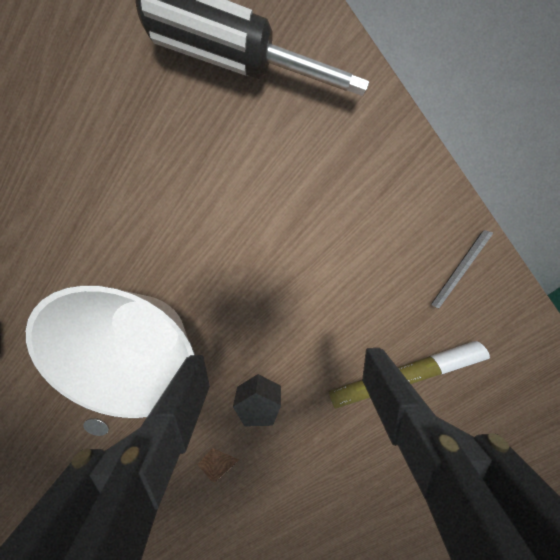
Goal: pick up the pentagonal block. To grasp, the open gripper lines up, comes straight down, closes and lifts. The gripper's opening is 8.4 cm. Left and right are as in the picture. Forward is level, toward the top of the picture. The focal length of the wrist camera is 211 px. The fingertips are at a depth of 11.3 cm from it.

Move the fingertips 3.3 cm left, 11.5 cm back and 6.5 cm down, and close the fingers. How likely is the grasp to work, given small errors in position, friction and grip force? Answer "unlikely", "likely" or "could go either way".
likely

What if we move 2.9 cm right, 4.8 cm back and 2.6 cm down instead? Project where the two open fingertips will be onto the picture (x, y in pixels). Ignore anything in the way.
(265, 395) and (380, 391)

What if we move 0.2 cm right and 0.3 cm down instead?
(212, 366) and (365, 360)

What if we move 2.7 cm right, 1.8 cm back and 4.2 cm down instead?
(263, 347) and (374, 343)

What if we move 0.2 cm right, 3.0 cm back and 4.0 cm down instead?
(230, 362) and (340, 357)

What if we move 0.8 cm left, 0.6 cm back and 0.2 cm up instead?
(191, 382) and (347, 376)

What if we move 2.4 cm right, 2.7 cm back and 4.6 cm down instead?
(260, 353) and (367, 349)

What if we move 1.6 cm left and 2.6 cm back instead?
(184, 406) and (329, 401)

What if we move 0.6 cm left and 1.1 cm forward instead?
(193, 354) and (354, 348)
